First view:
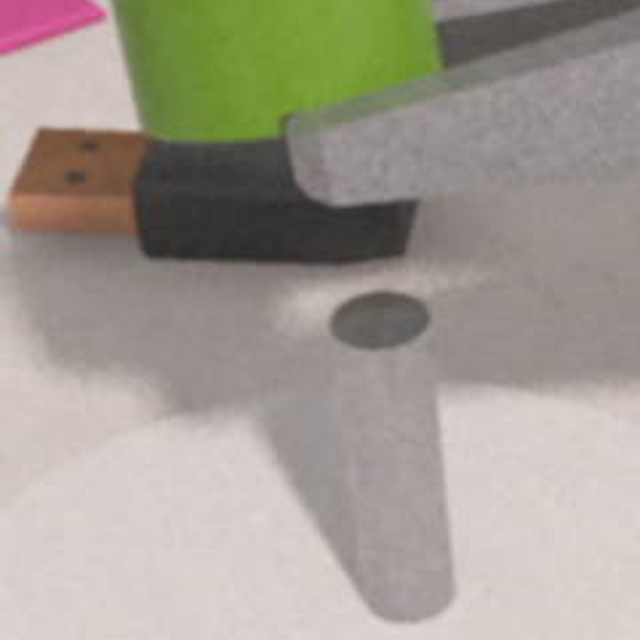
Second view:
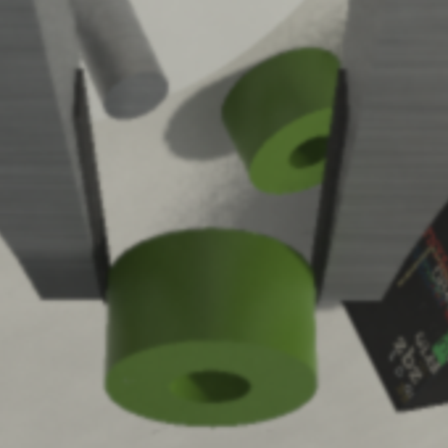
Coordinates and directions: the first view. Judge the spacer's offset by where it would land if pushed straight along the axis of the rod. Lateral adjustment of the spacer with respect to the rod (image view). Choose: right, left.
Right
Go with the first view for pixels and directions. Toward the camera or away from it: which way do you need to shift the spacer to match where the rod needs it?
Away
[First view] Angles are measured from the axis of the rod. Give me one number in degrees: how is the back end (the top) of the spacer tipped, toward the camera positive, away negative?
-21.0°
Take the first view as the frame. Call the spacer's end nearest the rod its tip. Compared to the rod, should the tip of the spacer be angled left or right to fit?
Left.
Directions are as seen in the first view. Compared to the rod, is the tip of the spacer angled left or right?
Right.
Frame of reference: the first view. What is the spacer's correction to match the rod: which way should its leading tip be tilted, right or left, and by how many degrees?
Left, 4.7 degrees
